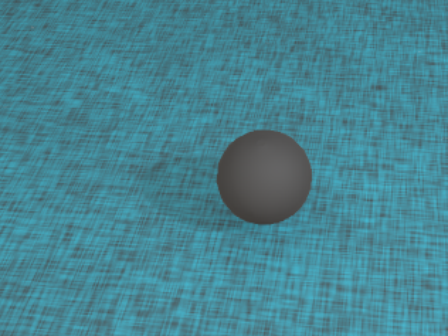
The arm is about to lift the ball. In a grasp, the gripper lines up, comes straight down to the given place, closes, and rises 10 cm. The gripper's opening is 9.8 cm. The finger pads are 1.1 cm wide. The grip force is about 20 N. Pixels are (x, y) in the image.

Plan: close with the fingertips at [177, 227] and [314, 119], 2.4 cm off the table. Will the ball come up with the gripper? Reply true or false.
true
